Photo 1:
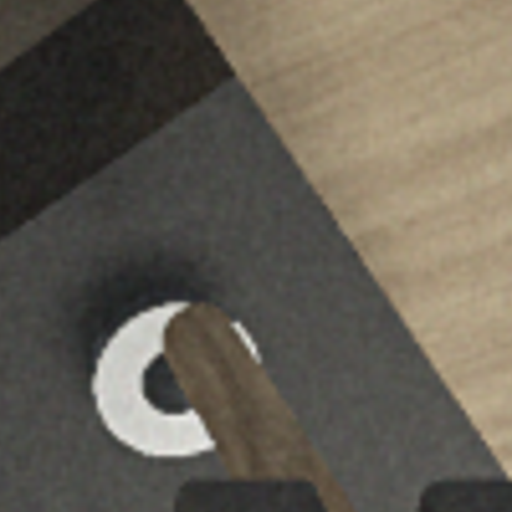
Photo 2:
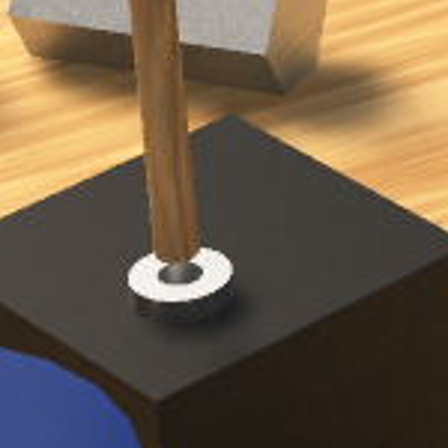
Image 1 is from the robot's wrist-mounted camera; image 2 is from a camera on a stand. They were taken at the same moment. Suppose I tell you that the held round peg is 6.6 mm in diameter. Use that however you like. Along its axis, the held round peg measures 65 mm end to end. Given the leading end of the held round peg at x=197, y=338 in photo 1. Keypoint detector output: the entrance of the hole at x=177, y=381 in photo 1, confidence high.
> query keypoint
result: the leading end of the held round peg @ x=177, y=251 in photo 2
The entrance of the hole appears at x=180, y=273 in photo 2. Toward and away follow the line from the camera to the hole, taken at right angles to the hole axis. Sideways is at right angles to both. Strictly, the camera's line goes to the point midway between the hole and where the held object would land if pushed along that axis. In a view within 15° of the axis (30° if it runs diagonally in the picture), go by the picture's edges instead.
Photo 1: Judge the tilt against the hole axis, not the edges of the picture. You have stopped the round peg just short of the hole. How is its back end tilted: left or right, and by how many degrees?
Right, 3°

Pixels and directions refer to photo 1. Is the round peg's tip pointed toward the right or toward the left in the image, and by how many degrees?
Toward the left, 3°

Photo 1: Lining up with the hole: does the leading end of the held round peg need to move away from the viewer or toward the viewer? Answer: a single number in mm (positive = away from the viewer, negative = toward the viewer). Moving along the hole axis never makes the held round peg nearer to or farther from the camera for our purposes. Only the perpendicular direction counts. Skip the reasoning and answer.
6.7

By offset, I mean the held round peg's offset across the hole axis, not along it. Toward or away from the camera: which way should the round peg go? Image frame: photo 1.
Away from the camera

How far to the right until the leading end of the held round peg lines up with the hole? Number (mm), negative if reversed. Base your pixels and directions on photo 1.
-3.2

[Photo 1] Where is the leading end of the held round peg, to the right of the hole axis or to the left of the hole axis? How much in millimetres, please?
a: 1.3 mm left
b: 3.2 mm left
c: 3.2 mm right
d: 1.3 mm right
c
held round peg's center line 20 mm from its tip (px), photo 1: x=244, y=416
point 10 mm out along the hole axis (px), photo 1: x=194, y=422
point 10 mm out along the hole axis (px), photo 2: x=176, y=214
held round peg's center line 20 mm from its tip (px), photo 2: x=165, y=134
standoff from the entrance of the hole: 8.2 mm
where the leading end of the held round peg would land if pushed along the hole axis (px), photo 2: x=180, y=299
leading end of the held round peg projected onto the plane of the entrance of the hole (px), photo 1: x=183, y=307
